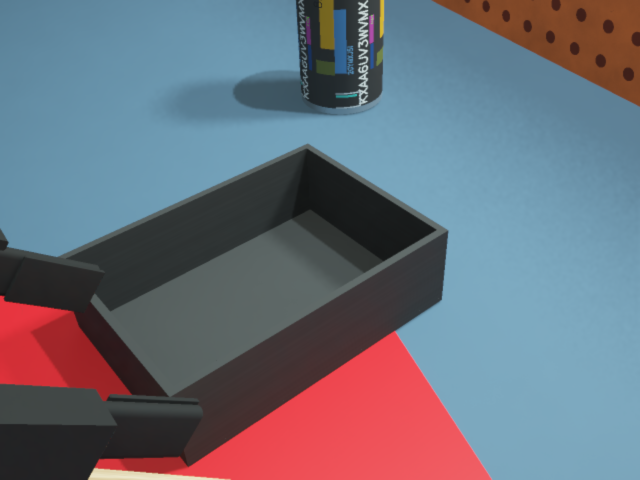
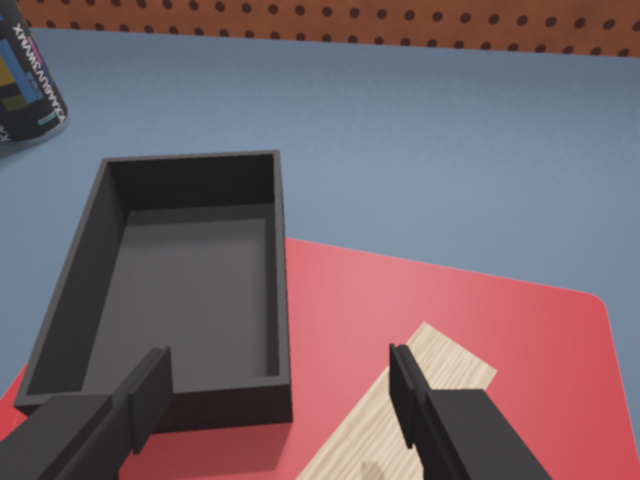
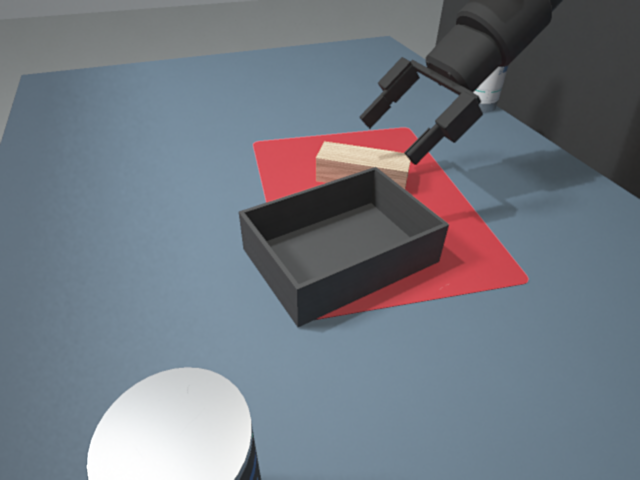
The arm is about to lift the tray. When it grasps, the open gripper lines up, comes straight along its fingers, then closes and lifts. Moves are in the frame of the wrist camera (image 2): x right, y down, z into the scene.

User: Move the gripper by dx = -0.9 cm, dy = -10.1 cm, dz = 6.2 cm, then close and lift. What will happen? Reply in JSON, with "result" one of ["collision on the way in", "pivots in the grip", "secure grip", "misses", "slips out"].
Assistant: {"result": "misses"}

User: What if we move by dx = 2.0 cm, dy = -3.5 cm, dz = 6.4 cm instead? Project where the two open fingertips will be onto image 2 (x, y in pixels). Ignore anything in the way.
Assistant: [254, 266] and [409, 264]

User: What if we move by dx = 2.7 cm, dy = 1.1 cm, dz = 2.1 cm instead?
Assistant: [254, 383] and [445, 380]
